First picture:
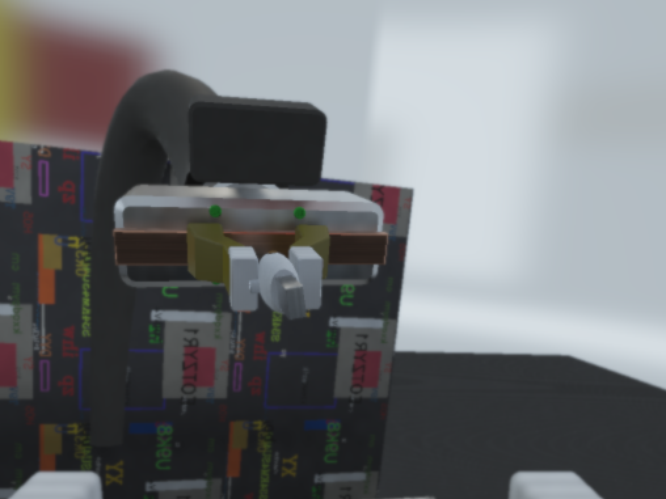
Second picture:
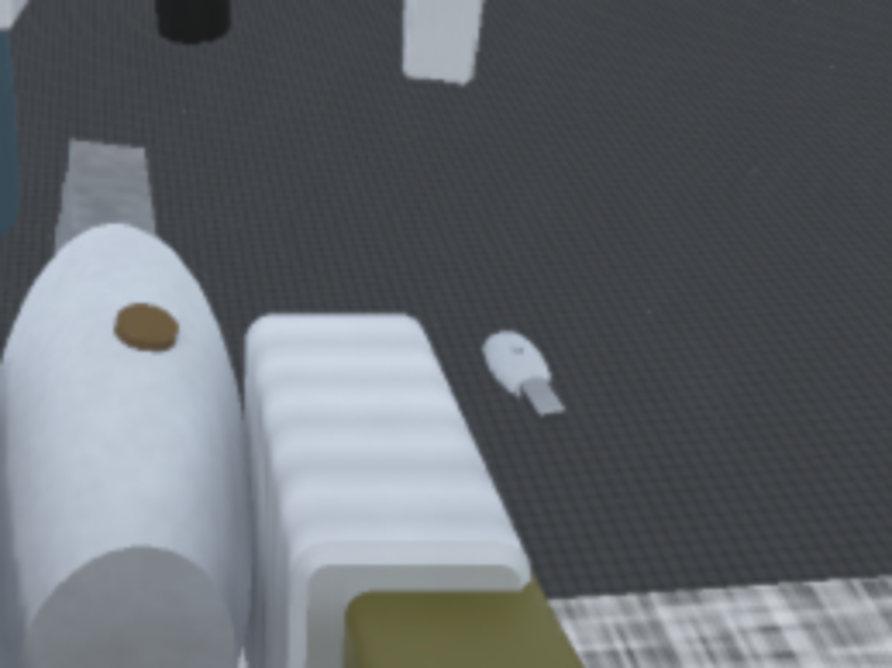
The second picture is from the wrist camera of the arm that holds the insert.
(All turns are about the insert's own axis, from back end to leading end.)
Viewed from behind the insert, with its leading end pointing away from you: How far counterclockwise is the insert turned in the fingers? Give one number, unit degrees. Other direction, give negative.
-9
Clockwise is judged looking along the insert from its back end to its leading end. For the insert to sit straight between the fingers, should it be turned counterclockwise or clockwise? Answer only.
counterclockwise
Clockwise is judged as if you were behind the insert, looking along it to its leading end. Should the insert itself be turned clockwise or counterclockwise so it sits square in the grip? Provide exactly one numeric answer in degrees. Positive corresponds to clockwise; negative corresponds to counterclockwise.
-9
